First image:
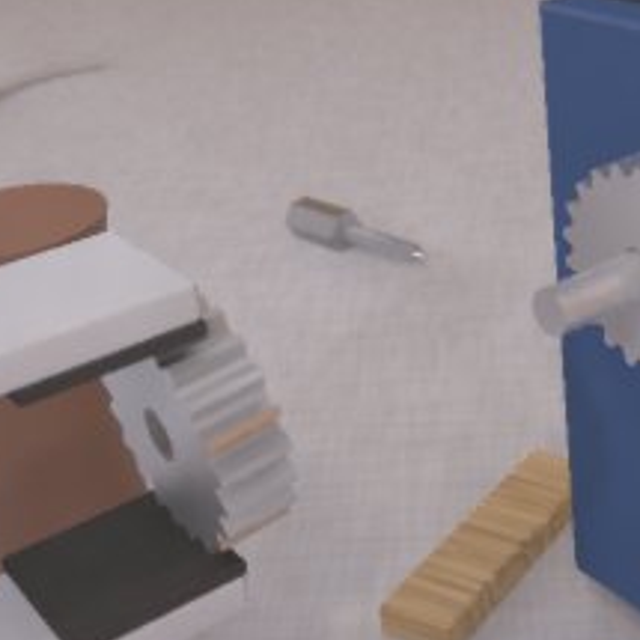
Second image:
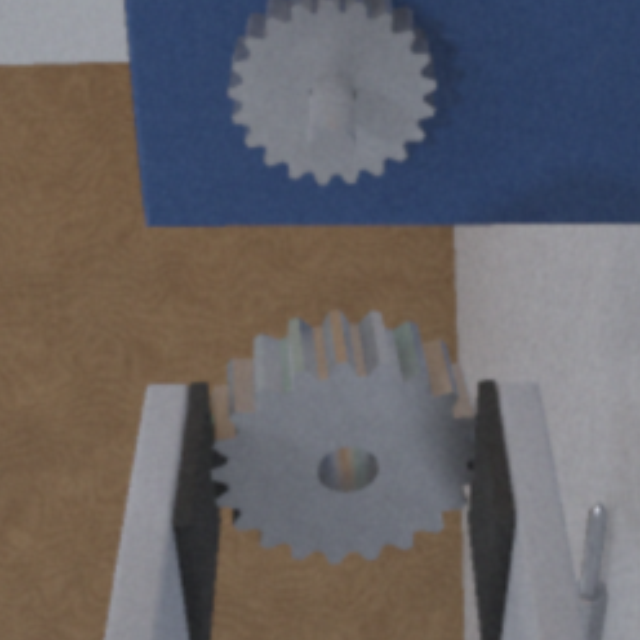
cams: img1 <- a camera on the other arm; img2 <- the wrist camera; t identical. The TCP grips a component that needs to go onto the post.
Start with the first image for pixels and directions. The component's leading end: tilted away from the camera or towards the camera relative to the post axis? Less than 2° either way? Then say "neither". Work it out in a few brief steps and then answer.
If it were straight, the component would be seen about 69° from end-on
It's seen about 72° from end-on
Its back end leans 72 - 69 = 3° away from the camera, so its leading end points towards the camera
=> towards

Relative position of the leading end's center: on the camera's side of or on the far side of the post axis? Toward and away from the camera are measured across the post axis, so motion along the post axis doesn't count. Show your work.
The first image: leading end at [227, 400], post at [548, 313]
The second image: leading end at [340, 415], post at [331, 149]
Let g be the gap along the axis, d the offset away from the first image's camera, and s the offset downward in the first image
s ≈ -6.5 mm
In the first image it looks 42.5 mm out along the axis: 0.82 g + 0.57 d + 0.01 s = 42.5
In the second image it looks 1.3 mm across the axis (right is positive): 0.54 d + 0.84 s = 1.3
Solving: g = 43.2 mm, d = 12.5 mm
=> far side

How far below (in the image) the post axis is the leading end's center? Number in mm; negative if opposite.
-6.5

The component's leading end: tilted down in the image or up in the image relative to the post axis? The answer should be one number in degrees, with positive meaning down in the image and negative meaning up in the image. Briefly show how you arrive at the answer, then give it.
Leading end at [227, 400]
10 mm back along its center line: [158, 435]
If it were straight, that would be at [157, 429]
The difference has a component of 5.8 px down in the image
At about 8.0 px/mm, that's 5.8 / 8.0 = 0.7 mm
Its back end leans asin(0.7 / 10) = 4° that way, so its leading end points up in the image
=> -4
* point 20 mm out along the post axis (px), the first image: [433, 365]
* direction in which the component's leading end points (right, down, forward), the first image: [0.78, -0.36, 0.51]
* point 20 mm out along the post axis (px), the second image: [331, 222]
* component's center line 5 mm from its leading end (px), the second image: [344, 442]
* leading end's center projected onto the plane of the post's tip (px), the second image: [339, 229]
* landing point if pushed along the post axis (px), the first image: [485, 291]

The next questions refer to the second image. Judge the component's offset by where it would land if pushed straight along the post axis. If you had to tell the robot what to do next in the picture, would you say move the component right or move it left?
I'd say move it left.

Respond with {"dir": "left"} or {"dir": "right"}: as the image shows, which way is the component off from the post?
{"dir": "right"}
